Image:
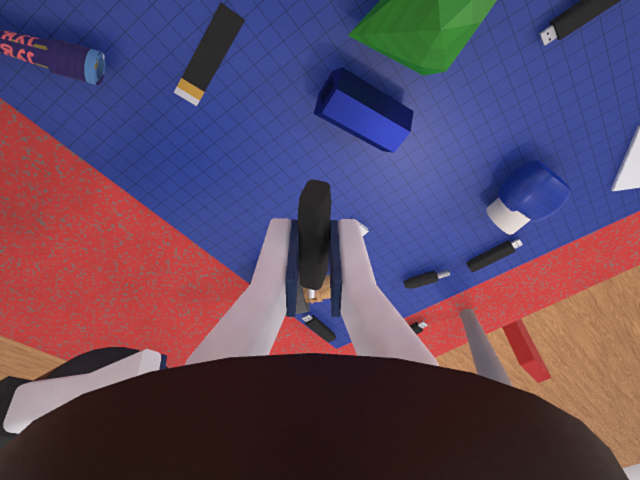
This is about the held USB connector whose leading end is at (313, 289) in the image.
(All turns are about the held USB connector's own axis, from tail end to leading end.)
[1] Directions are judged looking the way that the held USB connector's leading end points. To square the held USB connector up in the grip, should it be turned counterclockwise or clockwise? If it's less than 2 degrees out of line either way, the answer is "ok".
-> Counterclockwise
